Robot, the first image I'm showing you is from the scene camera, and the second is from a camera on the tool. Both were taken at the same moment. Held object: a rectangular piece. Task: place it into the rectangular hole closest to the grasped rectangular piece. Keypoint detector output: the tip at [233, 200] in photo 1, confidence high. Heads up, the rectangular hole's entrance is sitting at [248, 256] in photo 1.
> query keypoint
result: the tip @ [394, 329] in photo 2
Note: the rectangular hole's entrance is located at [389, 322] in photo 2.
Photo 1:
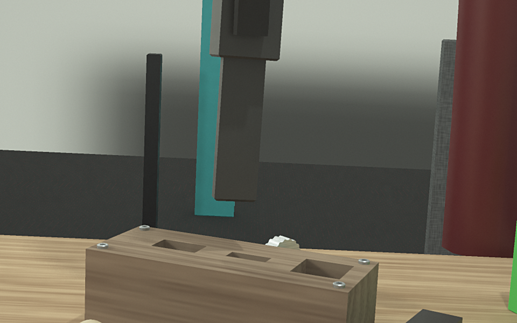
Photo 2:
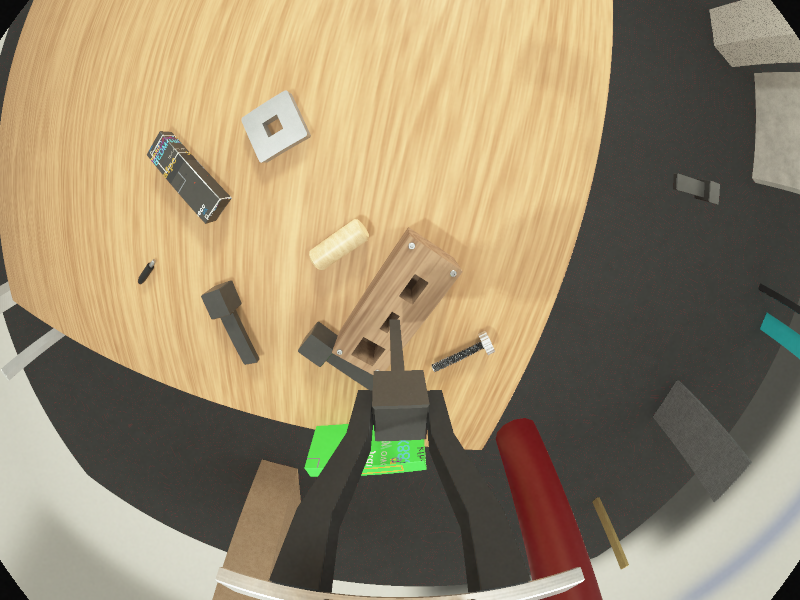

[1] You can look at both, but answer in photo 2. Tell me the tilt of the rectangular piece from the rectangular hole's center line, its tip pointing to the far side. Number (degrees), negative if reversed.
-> -2
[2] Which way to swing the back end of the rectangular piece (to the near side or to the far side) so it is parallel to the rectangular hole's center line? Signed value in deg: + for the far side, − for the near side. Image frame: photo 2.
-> -2
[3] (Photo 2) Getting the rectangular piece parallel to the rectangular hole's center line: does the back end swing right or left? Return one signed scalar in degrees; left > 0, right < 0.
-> 3
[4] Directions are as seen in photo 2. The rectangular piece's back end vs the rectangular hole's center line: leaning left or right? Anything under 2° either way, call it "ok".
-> right
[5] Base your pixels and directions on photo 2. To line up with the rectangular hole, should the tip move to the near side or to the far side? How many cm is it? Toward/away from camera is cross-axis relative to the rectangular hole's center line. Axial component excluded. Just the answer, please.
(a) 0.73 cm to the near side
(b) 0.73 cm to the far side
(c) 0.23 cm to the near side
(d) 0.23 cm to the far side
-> b
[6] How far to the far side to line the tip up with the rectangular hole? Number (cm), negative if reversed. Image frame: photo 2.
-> 0.73
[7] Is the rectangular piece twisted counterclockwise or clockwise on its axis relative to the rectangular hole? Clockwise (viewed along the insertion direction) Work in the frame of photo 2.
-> counterclockwise
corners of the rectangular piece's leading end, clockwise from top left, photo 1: [214, 198], [250, 200], [253, 202], [216, 200]
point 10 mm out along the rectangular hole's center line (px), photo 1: [249, 235]
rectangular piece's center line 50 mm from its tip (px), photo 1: [241, 89]
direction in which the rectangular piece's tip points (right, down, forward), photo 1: [-0.07, 0.99, 0.12]
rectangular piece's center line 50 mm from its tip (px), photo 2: [397, 372]
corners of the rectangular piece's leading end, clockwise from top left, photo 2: [391, 320], [398, 320], [398, 339], [391, 339]
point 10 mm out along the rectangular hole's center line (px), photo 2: [389, 328]
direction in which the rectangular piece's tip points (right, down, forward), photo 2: [-0.05, -0.42, 0.90]
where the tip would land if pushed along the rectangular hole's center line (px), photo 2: [395, 315]
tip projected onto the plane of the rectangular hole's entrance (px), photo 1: [231, 254]
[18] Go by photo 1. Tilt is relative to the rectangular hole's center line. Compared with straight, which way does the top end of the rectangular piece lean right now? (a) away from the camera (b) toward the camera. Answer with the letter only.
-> a
